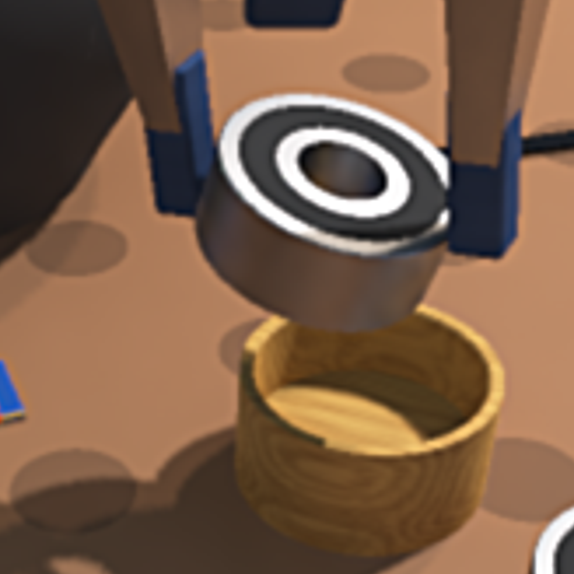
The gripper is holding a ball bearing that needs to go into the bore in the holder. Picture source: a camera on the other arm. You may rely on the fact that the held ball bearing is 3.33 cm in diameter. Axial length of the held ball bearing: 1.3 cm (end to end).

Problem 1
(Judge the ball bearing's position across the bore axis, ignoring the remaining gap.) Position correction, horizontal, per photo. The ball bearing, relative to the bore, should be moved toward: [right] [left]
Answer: Right
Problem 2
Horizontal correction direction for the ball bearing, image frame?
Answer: right
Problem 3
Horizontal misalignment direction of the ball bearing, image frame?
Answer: left
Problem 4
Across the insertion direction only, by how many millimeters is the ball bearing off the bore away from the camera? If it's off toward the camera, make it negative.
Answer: -2 mm
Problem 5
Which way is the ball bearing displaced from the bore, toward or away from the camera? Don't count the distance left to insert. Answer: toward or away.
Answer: toward
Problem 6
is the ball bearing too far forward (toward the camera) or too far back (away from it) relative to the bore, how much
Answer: too far forward, 2 mm
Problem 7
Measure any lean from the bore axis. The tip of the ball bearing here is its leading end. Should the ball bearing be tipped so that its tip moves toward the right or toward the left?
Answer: Its tip should move toward the right.
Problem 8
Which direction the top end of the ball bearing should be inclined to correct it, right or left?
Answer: It should be inclined to the left.
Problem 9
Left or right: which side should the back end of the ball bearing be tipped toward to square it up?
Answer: Left
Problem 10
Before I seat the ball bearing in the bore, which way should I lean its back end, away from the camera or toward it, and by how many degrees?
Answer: Away from the camera, by 5.0 degrees.
